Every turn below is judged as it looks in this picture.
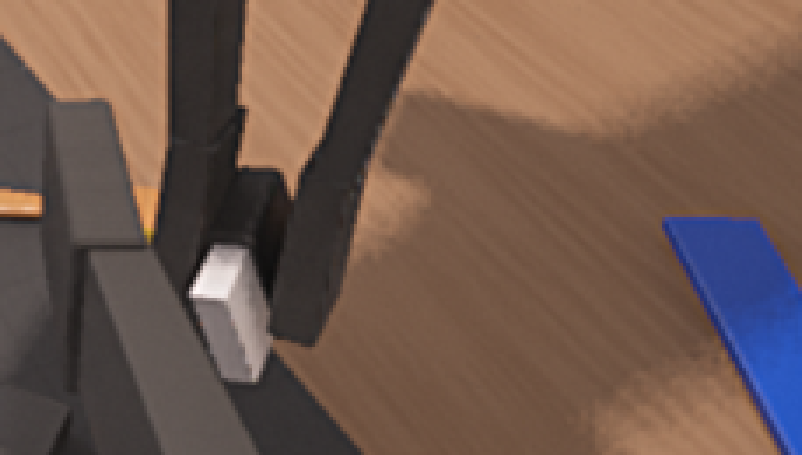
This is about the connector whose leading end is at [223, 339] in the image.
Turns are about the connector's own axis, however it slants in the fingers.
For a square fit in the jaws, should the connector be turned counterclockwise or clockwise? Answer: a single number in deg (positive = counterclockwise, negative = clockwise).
-18
